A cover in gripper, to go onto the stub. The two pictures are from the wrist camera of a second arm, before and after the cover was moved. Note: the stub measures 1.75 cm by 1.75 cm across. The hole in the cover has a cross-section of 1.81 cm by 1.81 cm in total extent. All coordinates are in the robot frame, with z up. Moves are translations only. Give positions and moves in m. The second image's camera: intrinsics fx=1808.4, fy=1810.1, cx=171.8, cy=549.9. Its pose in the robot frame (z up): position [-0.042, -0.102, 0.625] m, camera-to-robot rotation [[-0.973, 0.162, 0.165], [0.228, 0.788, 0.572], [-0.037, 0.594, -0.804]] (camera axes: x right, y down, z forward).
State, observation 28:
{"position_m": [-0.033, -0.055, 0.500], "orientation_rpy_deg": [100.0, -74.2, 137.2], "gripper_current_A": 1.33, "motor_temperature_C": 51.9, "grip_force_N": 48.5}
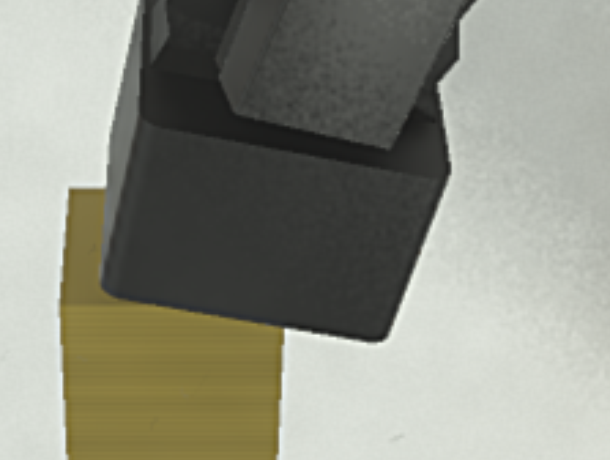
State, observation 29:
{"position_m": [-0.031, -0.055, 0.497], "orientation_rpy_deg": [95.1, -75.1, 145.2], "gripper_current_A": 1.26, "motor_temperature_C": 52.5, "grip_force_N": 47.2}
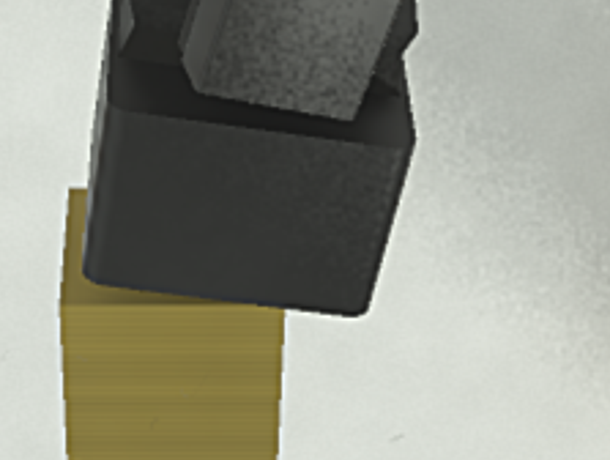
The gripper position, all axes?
[-0.031, -0.055, 0.497]
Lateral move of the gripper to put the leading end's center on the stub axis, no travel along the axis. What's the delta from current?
[0.004, -0.001, 0.000]
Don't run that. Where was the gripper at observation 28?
[-0.033, -0.055, 0.500]
